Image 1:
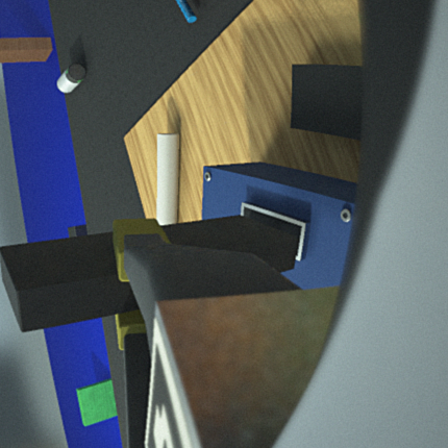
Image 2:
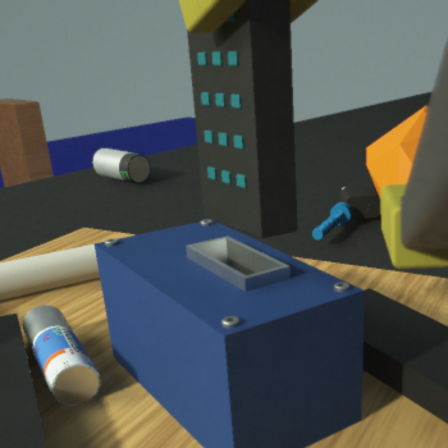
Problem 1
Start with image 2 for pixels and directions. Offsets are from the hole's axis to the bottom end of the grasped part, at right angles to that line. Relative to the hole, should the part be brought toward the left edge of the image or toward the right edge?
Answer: It should be brought toward the left edge.
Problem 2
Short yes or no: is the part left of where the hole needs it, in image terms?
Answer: No
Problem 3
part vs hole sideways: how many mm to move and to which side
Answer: 5.5 mm, left
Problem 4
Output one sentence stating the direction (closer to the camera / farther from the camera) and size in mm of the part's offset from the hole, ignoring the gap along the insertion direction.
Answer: The part is 8.5 mm closer to the camera.
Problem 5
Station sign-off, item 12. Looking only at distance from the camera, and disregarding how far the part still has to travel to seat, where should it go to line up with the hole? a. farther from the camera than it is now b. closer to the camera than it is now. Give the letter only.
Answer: a
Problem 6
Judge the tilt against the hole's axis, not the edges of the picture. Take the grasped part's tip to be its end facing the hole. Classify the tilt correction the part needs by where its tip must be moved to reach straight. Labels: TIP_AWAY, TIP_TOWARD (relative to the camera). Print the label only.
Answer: TIP_AWAY
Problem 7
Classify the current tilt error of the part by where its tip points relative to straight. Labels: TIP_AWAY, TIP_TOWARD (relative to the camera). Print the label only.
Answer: TIP_TOWARD
